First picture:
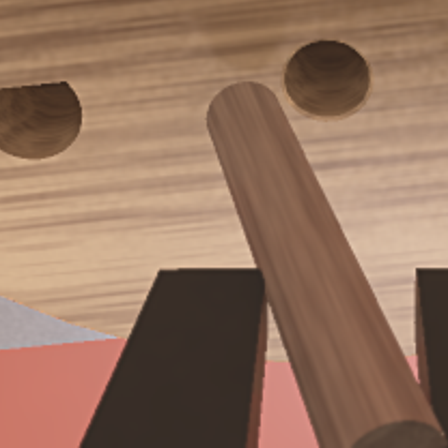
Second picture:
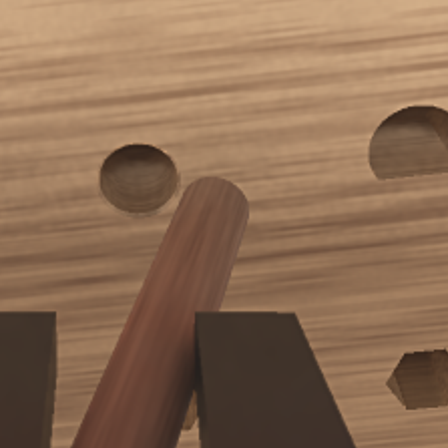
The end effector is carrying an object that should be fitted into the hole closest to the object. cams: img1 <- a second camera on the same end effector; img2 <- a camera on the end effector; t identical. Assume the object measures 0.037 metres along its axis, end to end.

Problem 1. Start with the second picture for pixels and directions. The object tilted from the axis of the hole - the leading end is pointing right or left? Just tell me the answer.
right
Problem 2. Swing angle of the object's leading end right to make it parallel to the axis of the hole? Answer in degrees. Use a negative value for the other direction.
-16
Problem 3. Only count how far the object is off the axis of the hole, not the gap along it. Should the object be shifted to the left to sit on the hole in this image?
Yes
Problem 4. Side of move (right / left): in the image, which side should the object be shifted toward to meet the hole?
Left
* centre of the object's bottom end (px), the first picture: (243, 115)
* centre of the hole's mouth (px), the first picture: (327, 80)
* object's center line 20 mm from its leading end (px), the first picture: (305, 263)
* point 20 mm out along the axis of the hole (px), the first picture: (323, 220)
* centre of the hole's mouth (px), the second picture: (138, 180)
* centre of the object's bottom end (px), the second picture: (215, 207)
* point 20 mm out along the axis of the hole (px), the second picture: (141, 319)
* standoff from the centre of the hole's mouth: 5 mm
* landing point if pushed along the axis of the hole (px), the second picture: (210, 177)
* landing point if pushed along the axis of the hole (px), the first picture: (248, 84)
